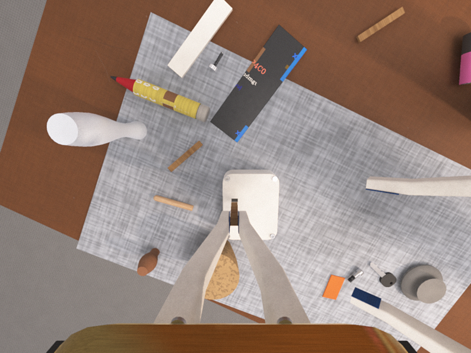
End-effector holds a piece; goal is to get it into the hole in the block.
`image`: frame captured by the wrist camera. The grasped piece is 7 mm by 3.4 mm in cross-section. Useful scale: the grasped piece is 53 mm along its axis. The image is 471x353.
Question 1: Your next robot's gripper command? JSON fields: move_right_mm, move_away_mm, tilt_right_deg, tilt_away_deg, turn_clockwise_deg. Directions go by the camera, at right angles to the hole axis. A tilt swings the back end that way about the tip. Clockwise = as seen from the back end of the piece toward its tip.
{"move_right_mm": 0.1, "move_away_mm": 0.1, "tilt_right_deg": 0, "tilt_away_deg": 0, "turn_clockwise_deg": 0}
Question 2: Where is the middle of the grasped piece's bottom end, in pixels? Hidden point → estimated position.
[234, 203]
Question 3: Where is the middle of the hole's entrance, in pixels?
[234, 200]
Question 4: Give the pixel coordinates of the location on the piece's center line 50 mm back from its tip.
[234, 222]
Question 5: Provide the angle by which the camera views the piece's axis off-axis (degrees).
20°
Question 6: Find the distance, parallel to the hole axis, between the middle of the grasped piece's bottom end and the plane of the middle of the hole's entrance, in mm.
Hard to tell at this size: about 0 to 14 mm. A closer look would settle it.
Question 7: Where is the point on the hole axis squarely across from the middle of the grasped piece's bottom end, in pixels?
[234, 203]
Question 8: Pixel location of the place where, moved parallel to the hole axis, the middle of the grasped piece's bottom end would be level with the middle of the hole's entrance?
[234, 200]
